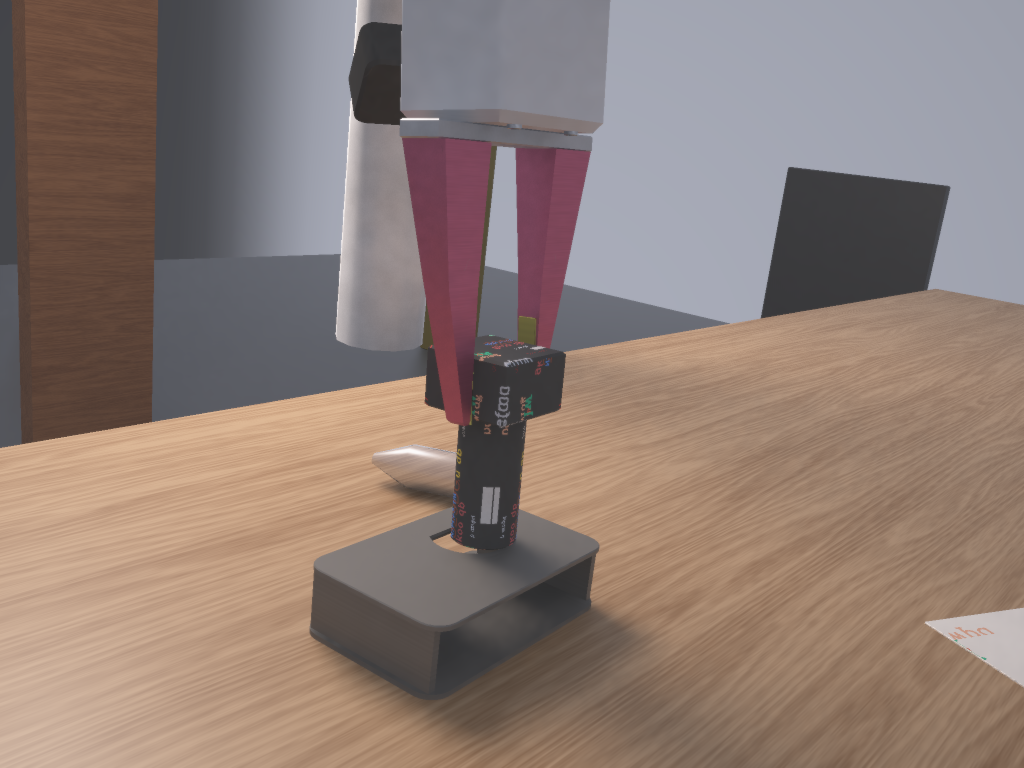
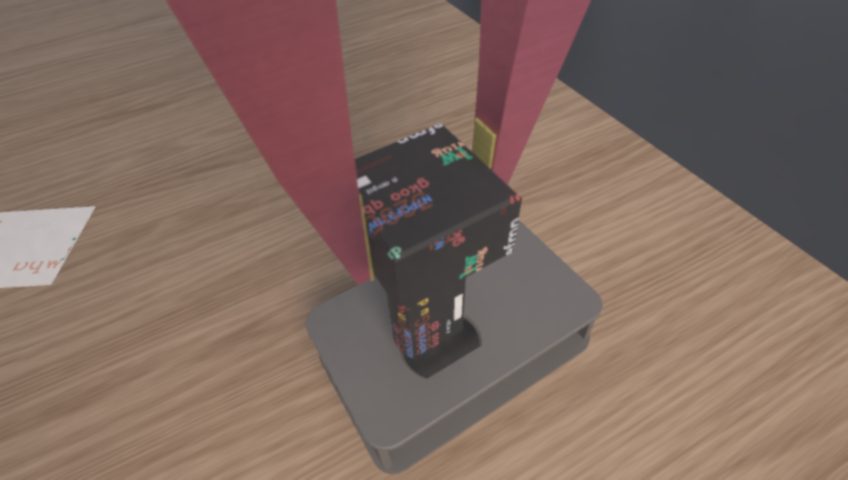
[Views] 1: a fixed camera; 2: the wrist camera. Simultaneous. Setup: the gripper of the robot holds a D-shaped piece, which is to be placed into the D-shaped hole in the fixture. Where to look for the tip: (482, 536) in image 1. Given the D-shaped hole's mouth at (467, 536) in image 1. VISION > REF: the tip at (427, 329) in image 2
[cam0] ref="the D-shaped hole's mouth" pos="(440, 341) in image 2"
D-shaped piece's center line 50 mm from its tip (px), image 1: (492, 414)
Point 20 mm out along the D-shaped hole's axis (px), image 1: (473, 489)
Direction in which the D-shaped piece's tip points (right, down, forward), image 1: [-0.08, 0.97, 0.24]
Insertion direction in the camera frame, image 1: [-0.11, 0.96, 0.26]
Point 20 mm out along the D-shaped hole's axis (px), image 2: (438, 311)
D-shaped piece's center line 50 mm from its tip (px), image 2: (423, 244)
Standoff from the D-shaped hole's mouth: 2 mm
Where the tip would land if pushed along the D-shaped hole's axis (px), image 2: (427, 331)
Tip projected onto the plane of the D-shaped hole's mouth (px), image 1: (482, 540)

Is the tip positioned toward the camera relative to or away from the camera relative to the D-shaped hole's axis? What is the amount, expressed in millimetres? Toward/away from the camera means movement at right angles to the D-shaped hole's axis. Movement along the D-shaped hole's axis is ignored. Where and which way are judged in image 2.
Away, 4 mm

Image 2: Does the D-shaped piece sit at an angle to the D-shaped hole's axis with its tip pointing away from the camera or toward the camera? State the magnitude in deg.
Away, 1°

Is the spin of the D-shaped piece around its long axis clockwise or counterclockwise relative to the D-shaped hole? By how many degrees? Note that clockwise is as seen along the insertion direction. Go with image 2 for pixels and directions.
0°

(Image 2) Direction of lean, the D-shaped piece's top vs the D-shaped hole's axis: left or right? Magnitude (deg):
Right, 1°

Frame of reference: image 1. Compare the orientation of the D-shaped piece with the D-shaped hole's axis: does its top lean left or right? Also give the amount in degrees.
Left, 2°
